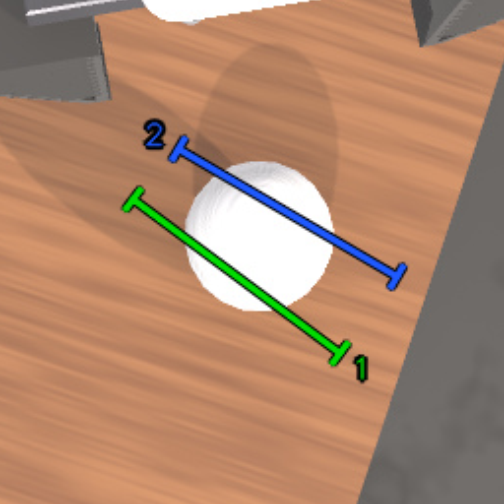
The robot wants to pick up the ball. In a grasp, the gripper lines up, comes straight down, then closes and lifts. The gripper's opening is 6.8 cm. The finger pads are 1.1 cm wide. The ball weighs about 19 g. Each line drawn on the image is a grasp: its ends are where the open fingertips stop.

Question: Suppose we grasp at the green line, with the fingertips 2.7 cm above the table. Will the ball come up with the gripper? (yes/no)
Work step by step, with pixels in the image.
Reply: Open fingertips: (133, 199) and (339, 353)
Way in: clear.
The fingers overlap it by 1.0 cm from their tips.
They meet a corner or a slope.
That's too steep for friction to hold.
Answer: no
